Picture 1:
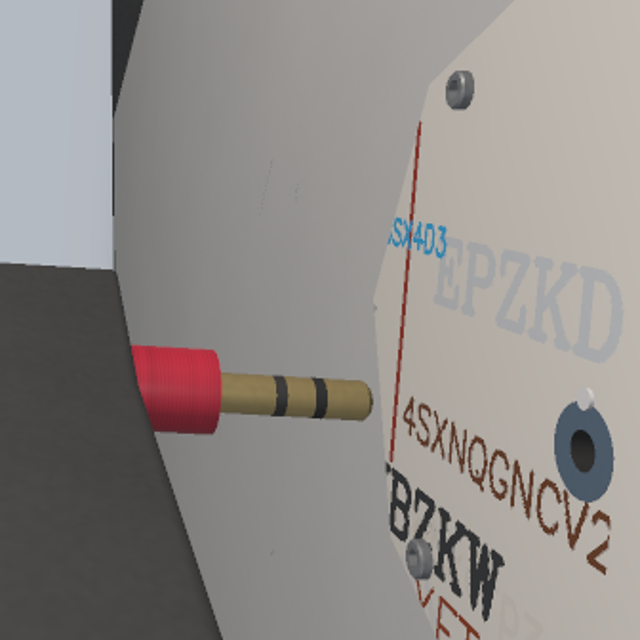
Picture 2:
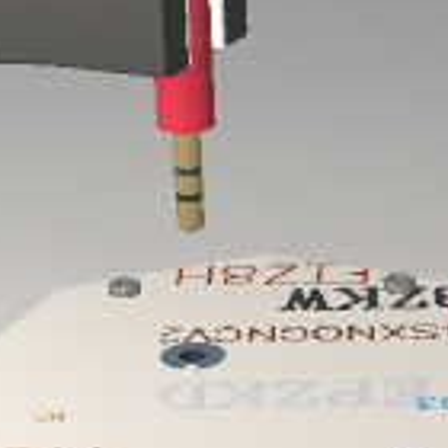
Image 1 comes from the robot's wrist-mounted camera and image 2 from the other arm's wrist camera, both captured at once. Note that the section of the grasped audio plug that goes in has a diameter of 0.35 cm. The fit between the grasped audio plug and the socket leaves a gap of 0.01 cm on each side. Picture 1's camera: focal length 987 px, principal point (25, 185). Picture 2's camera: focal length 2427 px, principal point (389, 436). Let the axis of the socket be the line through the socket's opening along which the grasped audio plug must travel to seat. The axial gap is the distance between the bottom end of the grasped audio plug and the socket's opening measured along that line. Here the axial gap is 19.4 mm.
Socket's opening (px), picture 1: (582, 451)
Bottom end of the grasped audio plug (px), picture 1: (367, 401)
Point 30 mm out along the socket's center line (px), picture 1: (249, 432)
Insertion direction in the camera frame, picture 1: [1.00, 0.07, 0.04]
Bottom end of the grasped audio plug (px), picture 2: (191, 228)
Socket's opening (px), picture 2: (193, 355)
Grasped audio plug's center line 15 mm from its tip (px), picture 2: (185, 116)
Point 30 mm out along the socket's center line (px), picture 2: (182, 141)
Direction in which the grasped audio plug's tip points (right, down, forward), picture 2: [0.01, 0.89, 0.45]
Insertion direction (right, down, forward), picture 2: [0.01, 0.89, 0.45]
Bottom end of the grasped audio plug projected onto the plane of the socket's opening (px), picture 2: (197, 365)
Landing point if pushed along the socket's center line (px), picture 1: (580, 413)
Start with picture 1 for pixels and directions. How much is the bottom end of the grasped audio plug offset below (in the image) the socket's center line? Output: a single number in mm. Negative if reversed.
-3
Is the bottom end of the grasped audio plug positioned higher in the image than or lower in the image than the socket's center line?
Higher
